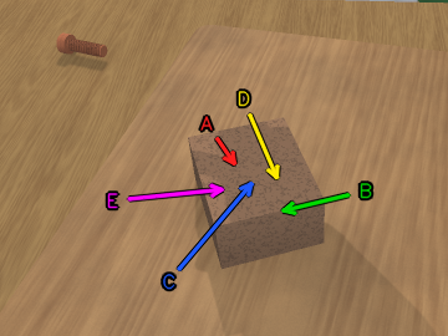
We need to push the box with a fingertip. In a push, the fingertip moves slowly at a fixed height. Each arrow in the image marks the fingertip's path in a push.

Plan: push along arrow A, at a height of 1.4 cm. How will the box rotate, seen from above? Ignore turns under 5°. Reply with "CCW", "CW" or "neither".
neither
